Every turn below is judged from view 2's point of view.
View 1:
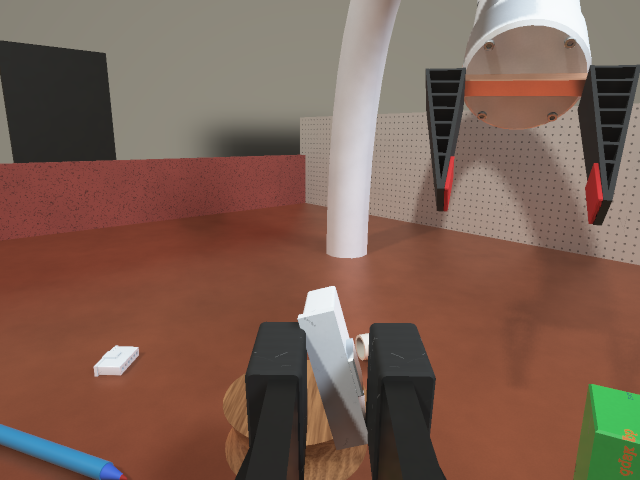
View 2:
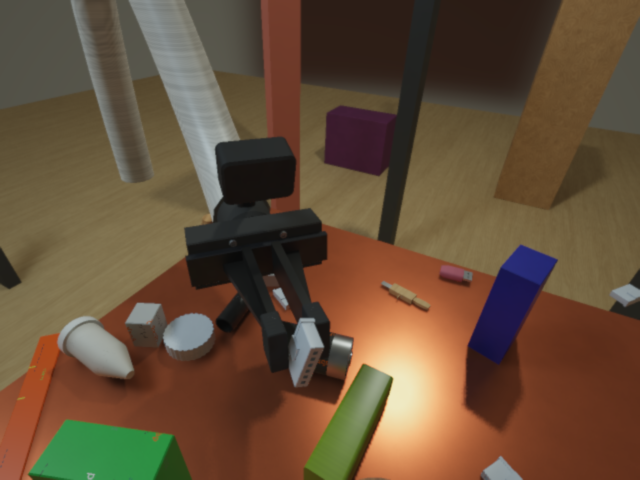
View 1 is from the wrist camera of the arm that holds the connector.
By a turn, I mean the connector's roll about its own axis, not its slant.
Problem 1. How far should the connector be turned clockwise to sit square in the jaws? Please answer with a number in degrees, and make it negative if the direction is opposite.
-15
